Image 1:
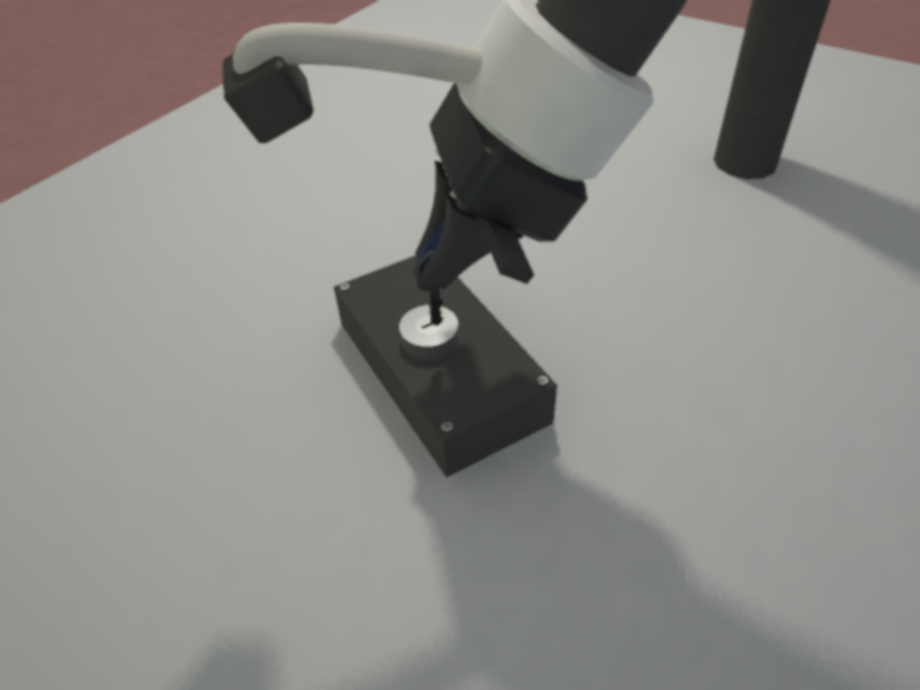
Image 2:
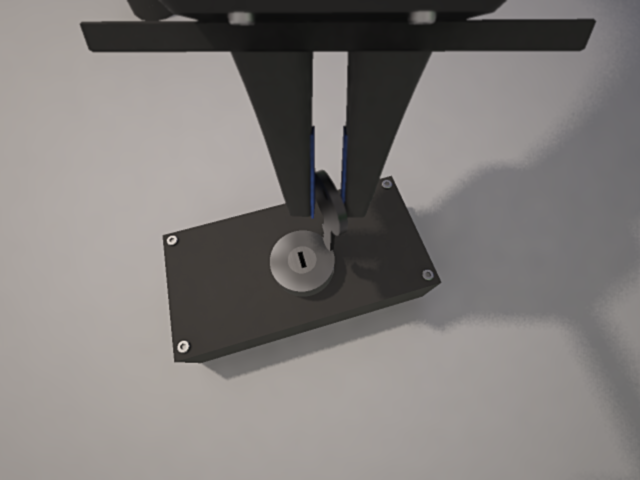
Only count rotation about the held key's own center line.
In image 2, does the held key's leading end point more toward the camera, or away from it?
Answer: away

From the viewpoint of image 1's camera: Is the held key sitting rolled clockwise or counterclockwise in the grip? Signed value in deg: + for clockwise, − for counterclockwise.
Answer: -27

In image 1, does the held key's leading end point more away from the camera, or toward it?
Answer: away

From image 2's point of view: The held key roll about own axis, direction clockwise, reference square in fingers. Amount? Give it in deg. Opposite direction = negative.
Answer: -27
